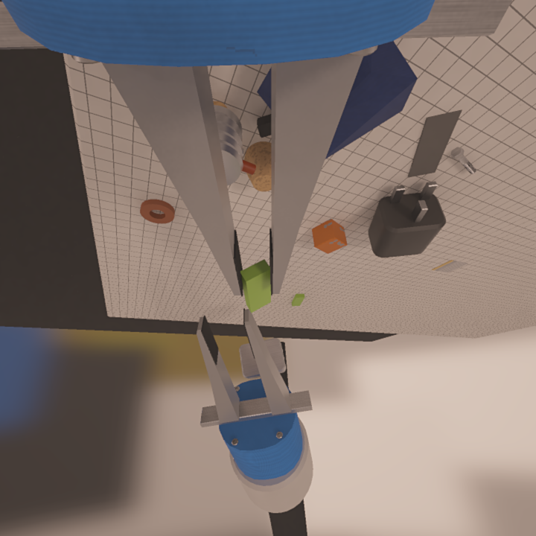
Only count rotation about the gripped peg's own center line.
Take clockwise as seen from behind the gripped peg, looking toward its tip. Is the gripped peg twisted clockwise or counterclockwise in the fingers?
counterclockwise

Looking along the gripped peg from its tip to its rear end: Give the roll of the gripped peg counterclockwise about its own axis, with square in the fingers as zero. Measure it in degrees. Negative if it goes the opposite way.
-28

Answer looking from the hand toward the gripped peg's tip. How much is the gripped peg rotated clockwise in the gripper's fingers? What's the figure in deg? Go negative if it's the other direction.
-28

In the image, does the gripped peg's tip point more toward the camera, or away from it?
away
